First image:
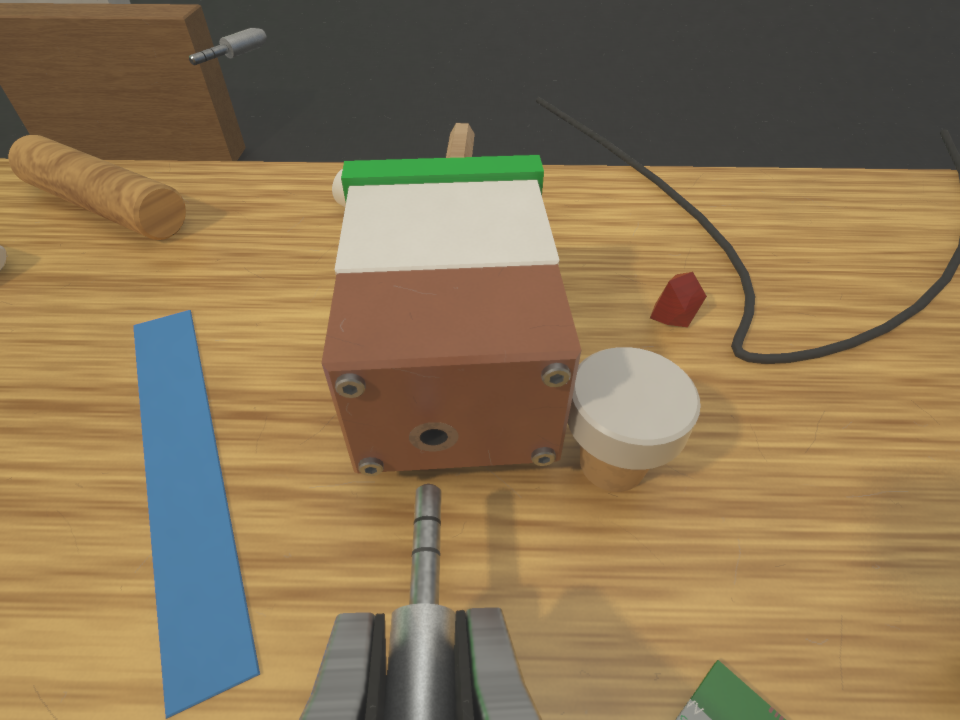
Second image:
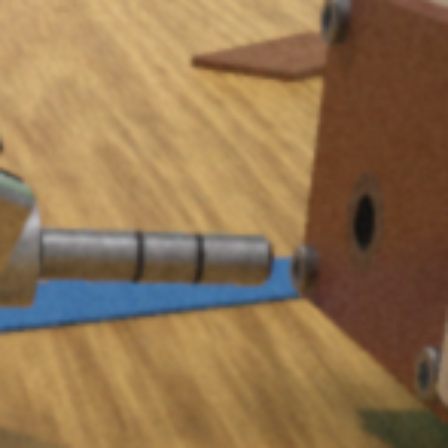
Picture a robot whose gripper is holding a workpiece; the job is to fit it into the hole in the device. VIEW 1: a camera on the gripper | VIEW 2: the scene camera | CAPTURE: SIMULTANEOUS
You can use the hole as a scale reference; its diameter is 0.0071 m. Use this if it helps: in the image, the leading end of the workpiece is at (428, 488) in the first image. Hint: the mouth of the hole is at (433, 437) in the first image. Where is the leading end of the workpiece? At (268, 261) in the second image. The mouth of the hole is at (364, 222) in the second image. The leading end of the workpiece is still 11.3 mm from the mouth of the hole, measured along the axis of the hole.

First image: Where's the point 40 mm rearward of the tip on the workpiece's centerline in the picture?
(421, 668)

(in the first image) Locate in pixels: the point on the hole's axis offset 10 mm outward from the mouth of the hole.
(434, 471)

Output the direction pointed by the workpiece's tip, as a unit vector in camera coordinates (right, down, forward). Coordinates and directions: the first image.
[-0.03, -0.73, 0.69]

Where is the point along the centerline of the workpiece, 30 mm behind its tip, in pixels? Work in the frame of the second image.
(31, 253)

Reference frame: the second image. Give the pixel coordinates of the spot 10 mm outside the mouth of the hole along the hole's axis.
(287, 220)

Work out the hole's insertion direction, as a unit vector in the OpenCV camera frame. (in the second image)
[0.98, -0.01, 0.20]

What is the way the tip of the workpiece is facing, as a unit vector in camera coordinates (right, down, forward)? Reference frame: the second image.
[0.99, 0.01, 0.16]

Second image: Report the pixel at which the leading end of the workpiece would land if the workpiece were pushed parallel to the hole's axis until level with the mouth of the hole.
(354, 262)

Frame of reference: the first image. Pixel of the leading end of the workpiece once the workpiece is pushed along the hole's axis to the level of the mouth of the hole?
(428, 450)

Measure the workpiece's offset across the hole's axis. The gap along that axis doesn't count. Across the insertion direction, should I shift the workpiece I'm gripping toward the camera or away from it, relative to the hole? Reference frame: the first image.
I should shift it toward the camera.

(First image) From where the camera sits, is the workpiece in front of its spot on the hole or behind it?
behind

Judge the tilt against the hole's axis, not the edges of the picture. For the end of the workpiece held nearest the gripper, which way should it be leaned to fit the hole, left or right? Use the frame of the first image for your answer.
right

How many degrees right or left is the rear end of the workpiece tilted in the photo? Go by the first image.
2° left.

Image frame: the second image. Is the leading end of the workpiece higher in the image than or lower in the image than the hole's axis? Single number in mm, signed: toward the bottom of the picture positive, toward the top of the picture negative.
+5

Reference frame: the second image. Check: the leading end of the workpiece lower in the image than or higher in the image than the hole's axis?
lower

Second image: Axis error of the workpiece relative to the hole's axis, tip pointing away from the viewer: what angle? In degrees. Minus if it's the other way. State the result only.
-2

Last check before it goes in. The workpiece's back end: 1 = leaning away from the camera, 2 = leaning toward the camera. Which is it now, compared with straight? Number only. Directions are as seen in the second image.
1
